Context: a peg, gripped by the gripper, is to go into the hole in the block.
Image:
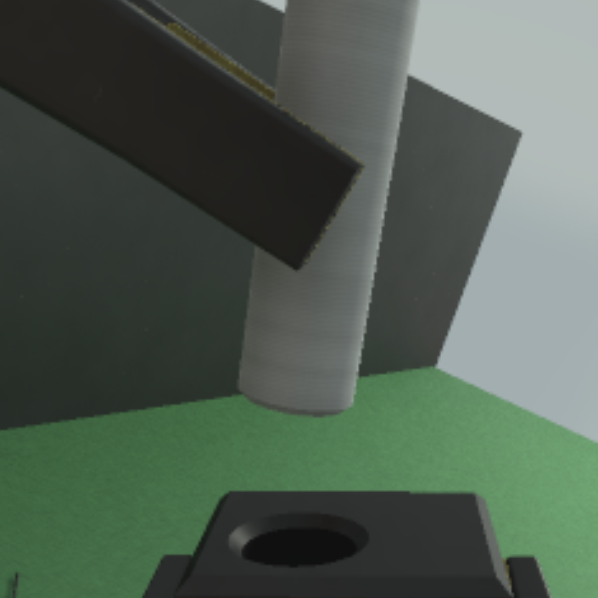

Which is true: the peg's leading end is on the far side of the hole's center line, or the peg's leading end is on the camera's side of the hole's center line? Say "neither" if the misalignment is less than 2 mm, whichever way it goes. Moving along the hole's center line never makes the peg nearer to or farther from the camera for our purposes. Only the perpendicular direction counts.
neither

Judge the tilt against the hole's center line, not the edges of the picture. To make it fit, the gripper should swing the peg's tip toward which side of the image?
Right

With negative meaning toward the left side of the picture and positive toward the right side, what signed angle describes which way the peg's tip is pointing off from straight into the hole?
-10°

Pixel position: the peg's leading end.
(294, 401)

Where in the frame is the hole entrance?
(299, 537)

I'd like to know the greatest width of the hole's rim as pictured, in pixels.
116 px

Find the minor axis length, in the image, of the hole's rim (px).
44 px

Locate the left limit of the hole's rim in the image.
(240, 539)

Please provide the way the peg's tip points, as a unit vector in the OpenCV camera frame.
[-0.17, 0.93, 0.32]

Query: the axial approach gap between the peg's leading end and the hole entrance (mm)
19.4 mm

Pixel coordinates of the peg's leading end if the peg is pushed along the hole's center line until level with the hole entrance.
(298, 537)
